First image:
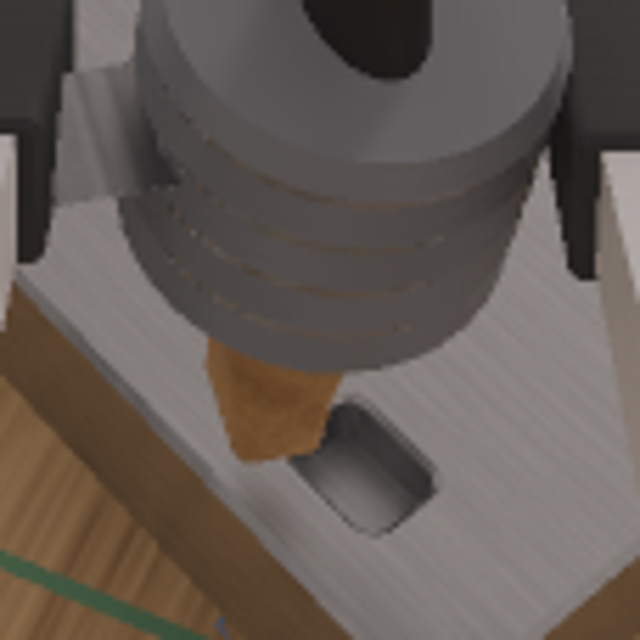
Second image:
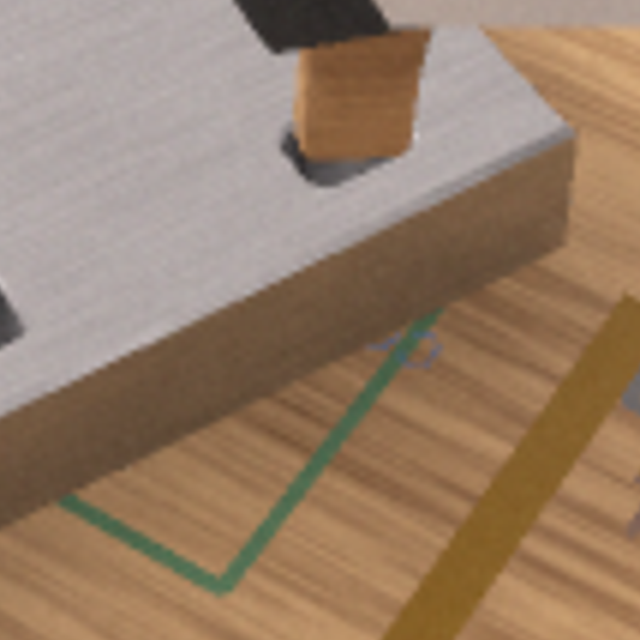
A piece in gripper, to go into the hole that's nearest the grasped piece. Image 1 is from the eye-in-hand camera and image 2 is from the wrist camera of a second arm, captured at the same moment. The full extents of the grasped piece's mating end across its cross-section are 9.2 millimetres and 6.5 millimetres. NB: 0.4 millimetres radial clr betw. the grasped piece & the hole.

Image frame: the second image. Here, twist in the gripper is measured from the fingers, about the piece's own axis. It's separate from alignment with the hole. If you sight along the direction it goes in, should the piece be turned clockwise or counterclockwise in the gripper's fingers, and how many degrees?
Clockwise, 18 degrees

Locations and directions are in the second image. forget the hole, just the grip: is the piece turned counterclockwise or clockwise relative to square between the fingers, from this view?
counterclockwise

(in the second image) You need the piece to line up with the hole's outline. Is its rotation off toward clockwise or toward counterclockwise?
It's off toward clockwise.

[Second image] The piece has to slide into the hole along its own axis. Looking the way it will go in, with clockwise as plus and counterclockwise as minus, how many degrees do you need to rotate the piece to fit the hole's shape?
-25°

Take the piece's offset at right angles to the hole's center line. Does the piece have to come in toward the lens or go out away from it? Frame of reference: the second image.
out
